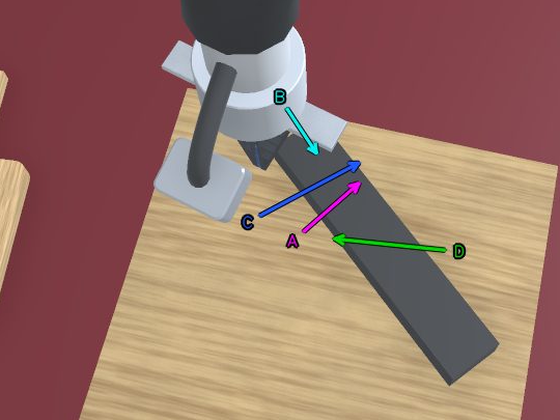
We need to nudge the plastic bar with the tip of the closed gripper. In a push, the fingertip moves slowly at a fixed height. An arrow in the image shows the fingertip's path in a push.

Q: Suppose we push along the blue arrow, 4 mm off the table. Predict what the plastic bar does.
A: It slides, and turns clockwise by about 25° (seen from above).
